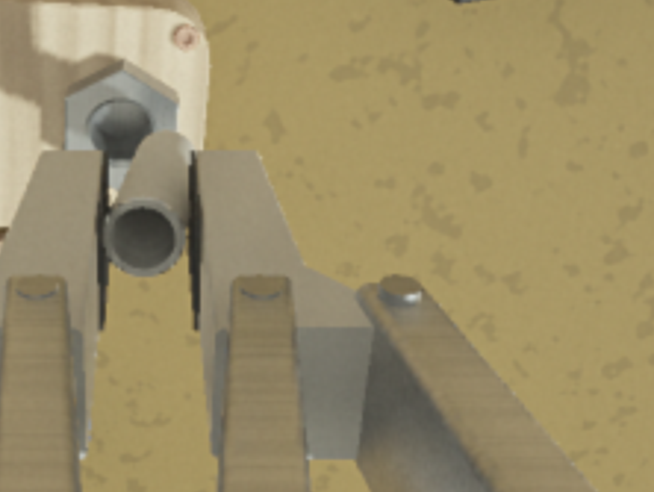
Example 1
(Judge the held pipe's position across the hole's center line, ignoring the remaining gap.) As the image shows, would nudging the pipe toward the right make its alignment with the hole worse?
Yes

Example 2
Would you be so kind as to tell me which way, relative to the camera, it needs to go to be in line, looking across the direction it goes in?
Away from the camera

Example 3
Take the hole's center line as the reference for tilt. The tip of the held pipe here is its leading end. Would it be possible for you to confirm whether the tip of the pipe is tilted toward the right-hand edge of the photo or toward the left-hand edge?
It is tilted toward the right-hand edge.

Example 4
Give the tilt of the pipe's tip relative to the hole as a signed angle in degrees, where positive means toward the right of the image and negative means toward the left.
+5°

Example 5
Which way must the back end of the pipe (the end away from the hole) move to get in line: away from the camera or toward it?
Away from the camera

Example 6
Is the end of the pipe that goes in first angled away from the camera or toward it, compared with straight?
away
